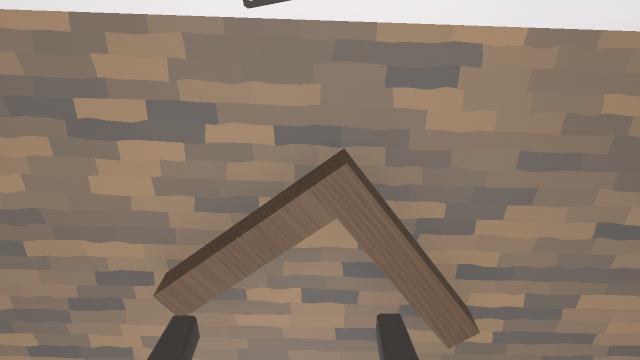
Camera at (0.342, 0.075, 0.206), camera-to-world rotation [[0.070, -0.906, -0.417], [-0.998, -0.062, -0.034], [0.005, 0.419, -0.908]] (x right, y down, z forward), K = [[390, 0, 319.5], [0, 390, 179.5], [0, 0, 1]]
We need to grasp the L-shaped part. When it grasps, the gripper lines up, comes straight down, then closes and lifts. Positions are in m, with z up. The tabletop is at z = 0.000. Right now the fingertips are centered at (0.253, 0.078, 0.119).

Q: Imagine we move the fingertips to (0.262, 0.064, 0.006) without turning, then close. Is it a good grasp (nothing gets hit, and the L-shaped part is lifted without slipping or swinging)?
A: No

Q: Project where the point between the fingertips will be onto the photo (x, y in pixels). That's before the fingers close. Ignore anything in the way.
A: (328, 160)

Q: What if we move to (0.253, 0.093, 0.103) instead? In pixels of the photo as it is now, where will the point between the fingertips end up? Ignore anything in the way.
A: (245, 289)

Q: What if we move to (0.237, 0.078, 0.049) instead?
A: (296, 240)

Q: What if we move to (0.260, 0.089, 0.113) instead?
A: (254, 294)

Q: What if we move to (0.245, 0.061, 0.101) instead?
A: (339, 306)

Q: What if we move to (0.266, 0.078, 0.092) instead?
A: (294, 238)
